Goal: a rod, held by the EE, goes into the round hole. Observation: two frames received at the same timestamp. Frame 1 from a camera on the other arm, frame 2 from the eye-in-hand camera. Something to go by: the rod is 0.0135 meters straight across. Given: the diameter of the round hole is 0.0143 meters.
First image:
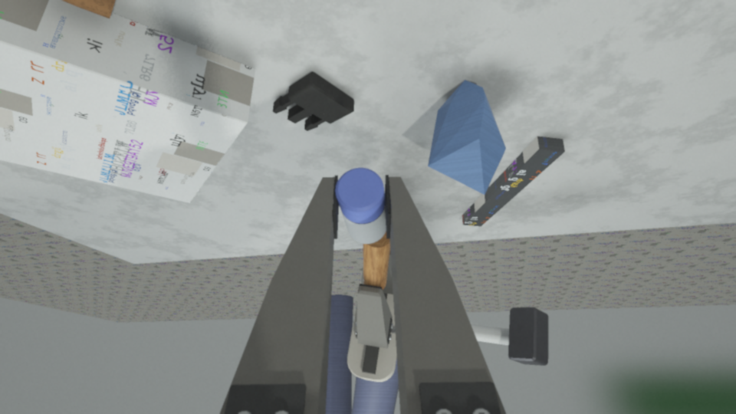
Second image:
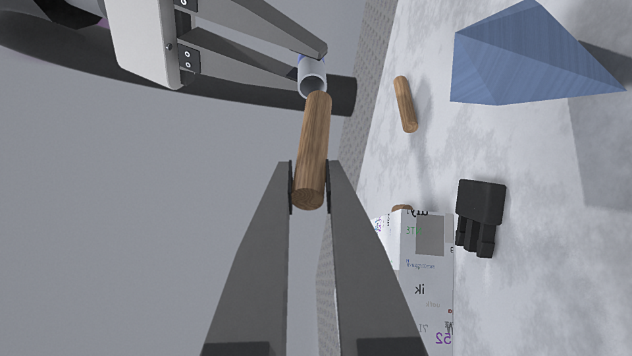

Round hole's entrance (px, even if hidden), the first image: (367, 224)
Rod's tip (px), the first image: (377, 234)
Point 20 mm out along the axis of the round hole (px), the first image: (370, 239)
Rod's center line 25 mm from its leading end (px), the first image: (376, 254)
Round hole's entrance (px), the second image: (312, 87)
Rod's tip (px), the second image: (319, 101)
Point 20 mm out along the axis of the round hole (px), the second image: (313, 105)
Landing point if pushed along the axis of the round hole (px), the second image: (317, 82)
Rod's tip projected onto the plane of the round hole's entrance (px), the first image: (374, 218)
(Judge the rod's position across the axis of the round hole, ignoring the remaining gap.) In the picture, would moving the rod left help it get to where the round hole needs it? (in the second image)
Yes
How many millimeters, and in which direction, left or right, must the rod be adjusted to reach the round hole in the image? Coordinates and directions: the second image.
3.3 mm, left
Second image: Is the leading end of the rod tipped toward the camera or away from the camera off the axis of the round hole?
Toward
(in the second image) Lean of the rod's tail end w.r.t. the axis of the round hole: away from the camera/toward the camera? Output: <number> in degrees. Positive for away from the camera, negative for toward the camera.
3
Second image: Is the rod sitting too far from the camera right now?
No
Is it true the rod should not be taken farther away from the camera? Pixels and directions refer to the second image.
No
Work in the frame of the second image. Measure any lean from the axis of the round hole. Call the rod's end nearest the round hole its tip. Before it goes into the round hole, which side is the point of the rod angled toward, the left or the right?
It's angled toward the right.
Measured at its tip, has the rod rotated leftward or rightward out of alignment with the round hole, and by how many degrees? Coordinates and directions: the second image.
Rightward, 6°
